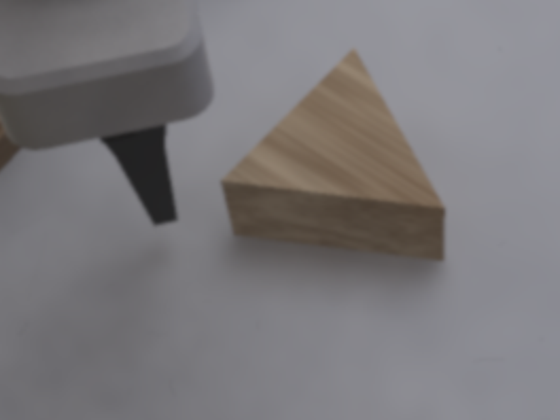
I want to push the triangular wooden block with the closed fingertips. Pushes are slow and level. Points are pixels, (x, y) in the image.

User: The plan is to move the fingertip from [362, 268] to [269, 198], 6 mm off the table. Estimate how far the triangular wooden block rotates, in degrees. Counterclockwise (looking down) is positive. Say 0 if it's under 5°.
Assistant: -21

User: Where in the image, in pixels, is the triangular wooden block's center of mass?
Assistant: [342, 171]

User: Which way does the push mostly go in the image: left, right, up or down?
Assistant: left
